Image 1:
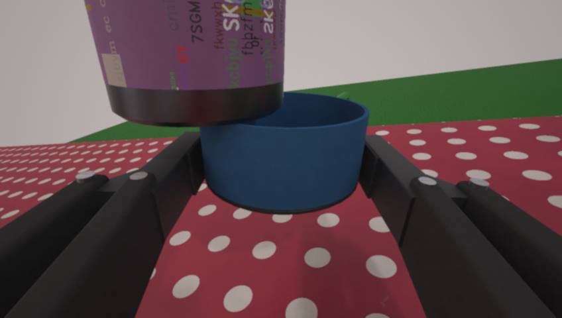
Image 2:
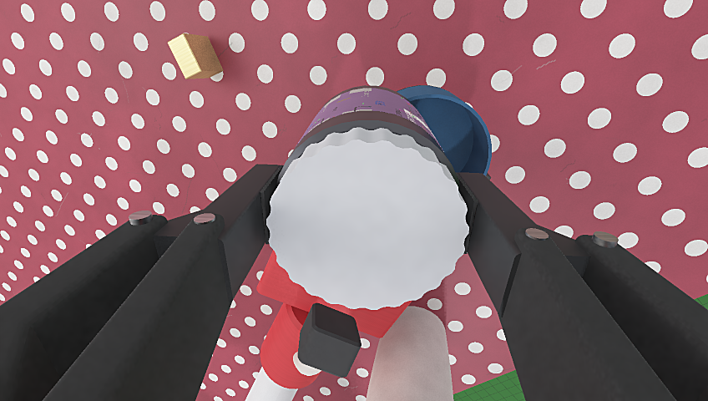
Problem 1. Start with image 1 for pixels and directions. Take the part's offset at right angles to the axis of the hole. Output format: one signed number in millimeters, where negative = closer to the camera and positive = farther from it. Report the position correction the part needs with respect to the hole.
2.1
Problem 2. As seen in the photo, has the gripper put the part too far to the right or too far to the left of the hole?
It has put it too far to the left.
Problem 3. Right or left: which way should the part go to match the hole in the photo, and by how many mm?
Right, 32.1 mm
